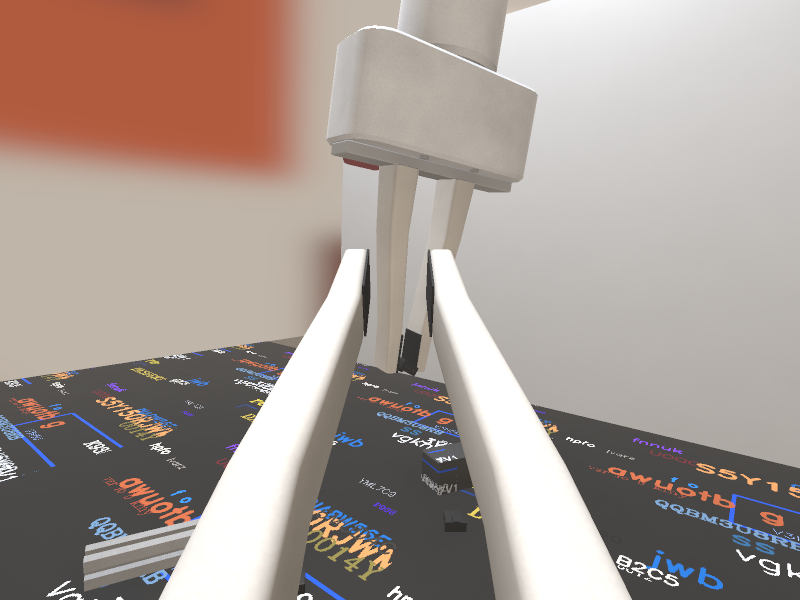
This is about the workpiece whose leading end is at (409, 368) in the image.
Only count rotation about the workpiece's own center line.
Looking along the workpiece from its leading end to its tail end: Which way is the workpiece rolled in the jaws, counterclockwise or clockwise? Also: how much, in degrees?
29° clockwise
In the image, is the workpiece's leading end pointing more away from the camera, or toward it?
toward
